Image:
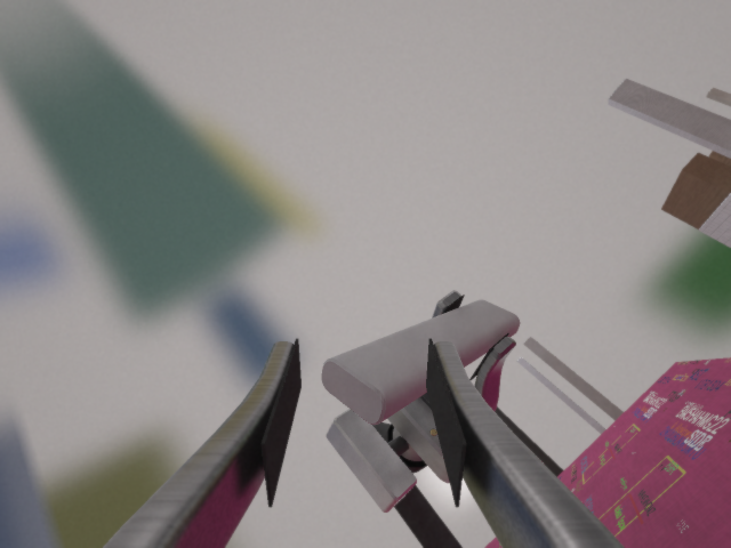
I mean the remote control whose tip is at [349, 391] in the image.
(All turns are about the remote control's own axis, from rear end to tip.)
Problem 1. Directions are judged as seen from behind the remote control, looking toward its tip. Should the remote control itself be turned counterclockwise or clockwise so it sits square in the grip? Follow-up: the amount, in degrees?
16.4° counterclockwise
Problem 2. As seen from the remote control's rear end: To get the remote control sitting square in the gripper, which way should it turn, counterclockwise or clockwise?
counterclockwise
